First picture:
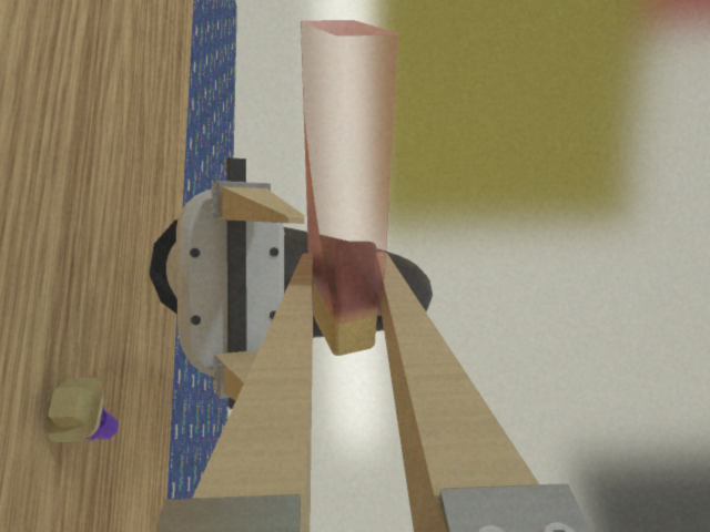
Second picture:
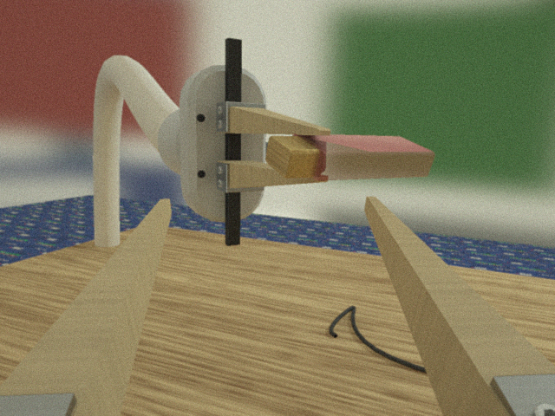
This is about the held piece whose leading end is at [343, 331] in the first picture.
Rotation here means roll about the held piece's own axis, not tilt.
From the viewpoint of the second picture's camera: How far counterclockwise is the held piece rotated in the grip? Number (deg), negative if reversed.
-17

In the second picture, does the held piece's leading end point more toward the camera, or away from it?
toward

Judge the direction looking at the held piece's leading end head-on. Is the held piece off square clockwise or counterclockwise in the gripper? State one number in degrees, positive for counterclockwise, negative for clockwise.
-17

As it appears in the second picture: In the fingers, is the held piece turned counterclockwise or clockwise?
clockwise

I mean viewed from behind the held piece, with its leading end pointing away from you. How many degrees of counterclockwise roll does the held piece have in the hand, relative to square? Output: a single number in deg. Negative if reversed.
17
